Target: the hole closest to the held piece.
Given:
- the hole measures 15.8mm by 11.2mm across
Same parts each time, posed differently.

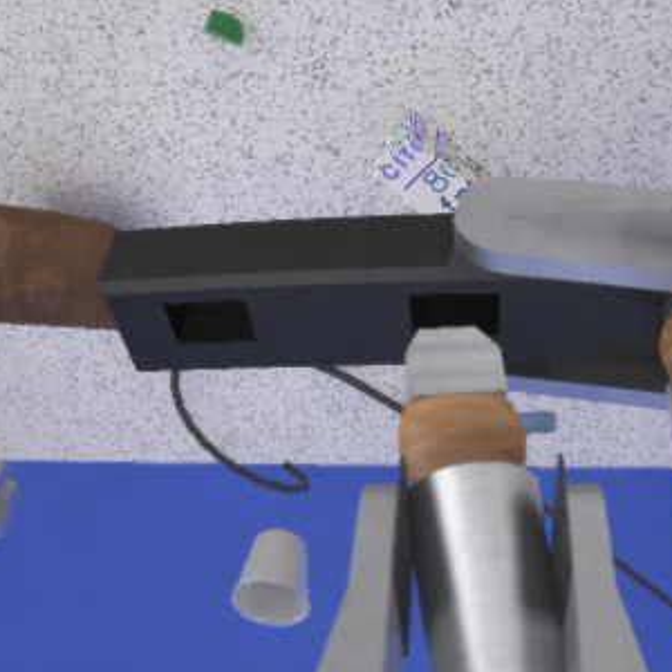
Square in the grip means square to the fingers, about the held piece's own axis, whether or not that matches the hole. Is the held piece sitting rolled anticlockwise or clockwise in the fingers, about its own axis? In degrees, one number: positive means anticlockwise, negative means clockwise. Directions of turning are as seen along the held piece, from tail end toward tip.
-8
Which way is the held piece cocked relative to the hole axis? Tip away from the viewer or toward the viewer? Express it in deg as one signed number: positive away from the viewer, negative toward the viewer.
-5
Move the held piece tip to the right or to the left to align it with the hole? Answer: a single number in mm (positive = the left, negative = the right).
-1.5
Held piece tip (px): (445, 339)
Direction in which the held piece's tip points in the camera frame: [-0.12, -0.86, 0.49]

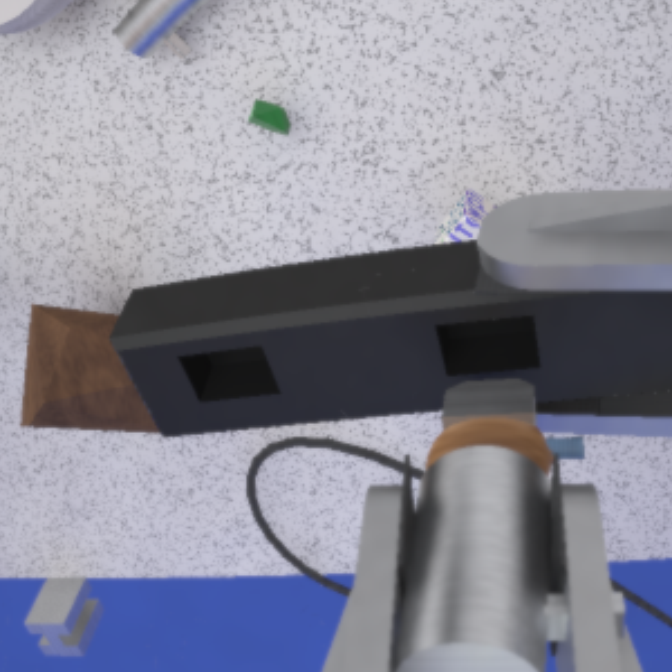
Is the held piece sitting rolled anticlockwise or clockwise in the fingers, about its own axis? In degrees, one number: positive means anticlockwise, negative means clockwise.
5
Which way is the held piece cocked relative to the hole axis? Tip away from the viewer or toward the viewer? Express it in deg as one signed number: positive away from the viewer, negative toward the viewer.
11
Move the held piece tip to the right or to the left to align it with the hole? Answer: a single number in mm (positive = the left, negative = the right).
0.9
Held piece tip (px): (493, 394)
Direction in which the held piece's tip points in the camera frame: [0.11, -0.59, 0.80]
